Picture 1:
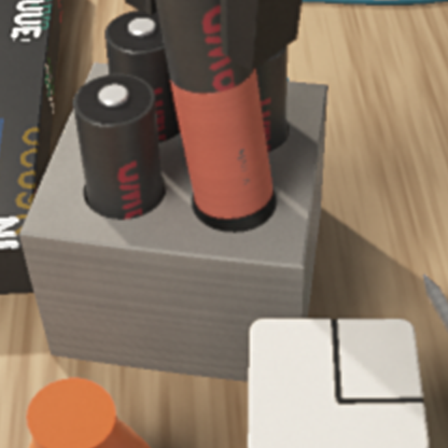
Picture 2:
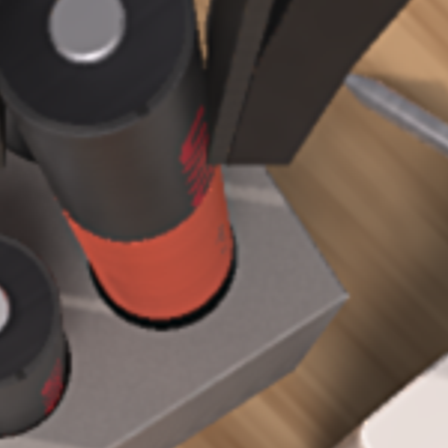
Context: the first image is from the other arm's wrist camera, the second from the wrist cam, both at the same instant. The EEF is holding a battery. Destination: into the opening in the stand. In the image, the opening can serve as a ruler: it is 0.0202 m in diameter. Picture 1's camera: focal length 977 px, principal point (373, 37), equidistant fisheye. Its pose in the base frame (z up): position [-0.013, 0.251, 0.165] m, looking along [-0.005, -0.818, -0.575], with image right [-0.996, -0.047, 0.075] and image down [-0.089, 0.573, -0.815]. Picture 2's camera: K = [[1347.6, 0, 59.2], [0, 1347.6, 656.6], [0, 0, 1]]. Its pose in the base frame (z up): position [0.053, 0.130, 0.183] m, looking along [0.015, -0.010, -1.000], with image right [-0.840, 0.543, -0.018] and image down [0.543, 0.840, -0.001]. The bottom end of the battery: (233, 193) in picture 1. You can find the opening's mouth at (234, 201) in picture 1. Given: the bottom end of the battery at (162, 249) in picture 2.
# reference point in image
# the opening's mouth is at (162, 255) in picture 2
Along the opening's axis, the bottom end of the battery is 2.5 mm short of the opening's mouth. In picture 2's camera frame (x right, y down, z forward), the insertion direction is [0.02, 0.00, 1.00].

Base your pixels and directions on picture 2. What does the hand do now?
Tilt the battery's top 9 degrees right and 2 degrees to the far side, pivoting on its tip. Then guide it straight in.
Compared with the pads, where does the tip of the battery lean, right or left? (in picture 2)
Right
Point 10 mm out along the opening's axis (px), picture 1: (233, 170)
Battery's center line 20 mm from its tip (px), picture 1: (221, 123)
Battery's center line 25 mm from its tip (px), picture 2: (141, 186)
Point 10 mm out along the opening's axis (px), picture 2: (167, 232)
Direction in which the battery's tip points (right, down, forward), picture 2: [0.17, -0.01, 0.98]
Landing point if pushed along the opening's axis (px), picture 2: (161, 255)
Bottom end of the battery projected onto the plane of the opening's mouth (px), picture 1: (234, 201)
